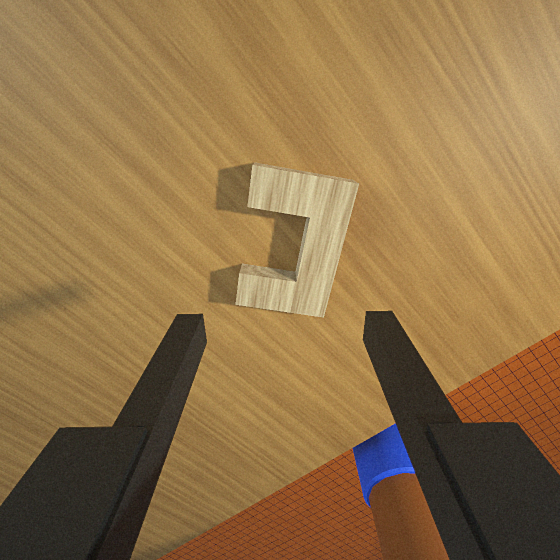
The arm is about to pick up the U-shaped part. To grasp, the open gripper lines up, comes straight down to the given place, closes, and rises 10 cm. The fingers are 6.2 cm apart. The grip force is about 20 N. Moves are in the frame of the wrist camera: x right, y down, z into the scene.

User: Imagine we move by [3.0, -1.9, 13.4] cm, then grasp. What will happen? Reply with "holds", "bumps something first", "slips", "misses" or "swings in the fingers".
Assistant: bumps something first

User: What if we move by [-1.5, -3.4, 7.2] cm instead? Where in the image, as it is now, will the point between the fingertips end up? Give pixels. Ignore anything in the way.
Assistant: [259, 254]

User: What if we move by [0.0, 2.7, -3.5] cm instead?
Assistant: [286, 439]

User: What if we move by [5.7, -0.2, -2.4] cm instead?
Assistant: [464, 329]

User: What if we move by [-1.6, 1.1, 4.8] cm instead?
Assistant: [253, 333]

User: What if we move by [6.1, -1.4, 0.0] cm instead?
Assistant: [439, 290]

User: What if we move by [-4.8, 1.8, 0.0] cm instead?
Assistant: [163, 371]

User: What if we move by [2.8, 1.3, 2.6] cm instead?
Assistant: [342, 344]

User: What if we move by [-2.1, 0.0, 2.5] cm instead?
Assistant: [238, 318]
